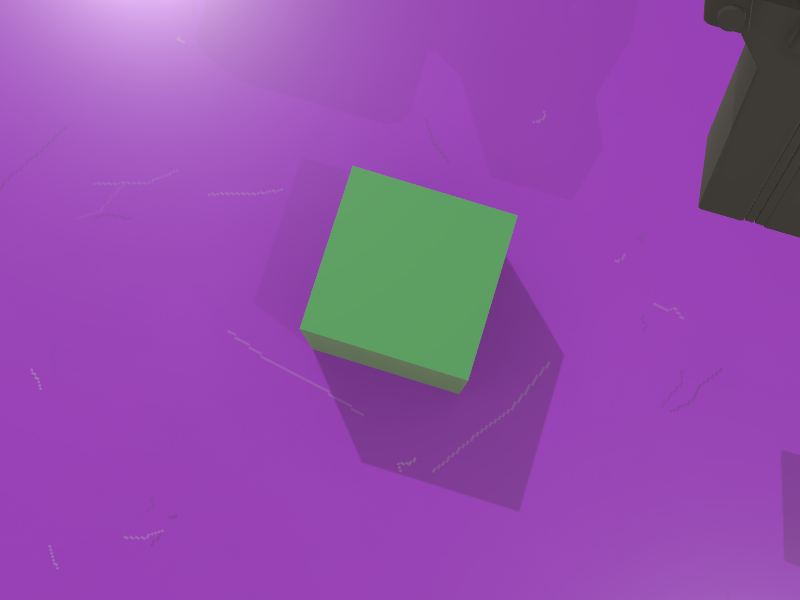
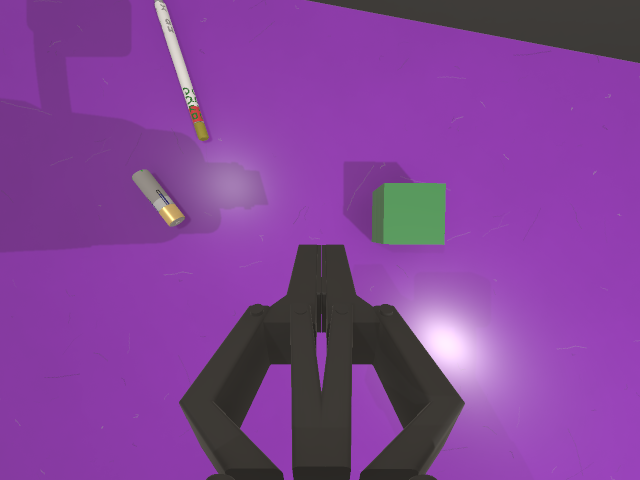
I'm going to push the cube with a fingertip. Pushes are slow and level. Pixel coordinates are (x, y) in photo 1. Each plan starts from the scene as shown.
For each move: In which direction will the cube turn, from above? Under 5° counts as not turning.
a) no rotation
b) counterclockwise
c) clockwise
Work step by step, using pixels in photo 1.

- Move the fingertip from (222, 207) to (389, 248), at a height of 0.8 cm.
Center of mass: (408, 286)
Looking along the push, its line passes 1.2 cm left of the center of mass.
Pushing on the left turns it clockwise.
Answer: c

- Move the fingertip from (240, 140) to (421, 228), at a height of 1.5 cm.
Center of mass: (408, 286)
Looking along the push, its line passes 1.7 cm left of the center of mass.
Pushing on the left turns it clockwise.
Answer: c
